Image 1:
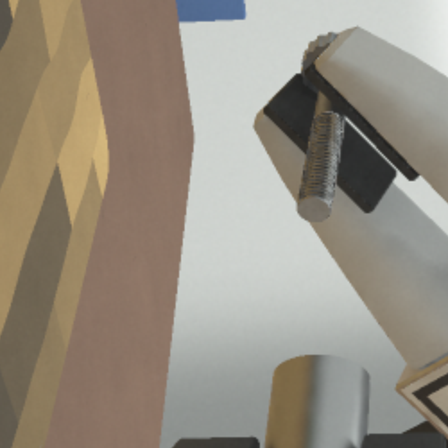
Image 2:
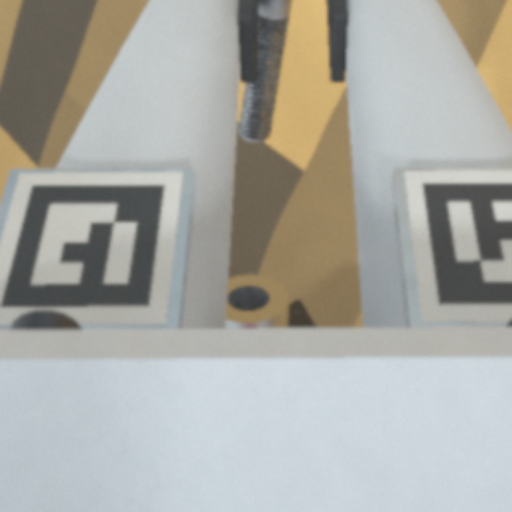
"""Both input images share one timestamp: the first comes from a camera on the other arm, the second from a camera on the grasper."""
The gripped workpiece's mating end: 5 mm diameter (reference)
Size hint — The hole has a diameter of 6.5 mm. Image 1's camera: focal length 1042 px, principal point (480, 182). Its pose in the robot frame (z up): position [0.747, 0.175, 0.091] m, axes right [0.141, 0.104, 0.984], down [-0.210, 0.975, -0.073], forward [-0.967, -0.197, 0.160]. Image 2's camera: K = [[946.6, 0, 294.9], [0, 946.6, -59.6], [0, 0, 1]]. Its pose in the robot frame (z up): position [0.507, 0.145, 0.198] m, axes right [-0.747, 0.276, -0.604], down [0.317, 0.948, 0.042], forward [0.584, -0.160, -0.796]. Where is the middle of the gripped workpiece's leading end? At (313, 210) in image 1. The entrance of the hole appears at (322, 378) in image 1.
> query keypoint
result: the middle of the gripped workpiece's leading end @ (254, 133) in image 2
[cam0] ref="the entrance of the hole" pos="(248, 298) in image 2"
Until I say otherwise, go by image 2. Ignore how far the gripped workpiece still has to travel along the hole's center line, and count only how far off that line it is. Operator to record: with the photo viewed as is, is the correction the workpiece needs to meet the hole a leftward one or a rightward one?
Leftward
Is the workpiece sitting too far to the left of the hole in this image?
No
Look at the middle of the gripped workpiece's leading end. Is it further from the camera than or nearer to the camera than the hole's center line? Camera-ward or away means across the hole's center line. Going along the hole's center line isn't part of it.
Further
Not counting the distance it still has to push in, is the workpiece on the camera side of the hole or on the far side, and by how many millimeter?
On the far side, 3 mm.
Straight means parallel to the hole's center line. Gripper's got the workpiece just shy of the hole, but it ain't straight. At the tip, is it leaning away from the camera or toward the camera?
Away
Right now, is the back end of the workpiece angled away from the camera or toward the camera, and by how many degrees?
Toward the camera, 8 degrees
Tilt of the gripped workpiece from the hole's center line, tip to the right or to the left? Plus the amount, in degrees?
Left, 8 deg
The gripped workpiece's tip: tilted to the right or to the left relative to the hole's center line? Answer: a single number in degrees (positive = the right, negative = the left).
-8
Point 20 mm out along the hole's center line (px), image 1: (333, 248)
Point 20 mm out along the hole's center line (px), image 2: (248, 177)
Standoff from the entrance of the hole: 25 mm
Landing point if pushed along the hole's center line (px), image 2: (254, 285)
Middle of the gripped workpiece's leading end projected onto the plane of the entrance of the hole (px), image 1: (296, 372)
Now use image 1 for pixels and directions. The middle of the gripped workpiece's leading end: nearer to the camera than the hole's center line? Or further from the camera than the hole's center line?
Nearer
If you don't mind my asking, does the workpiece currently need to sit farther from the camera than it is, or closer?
farther
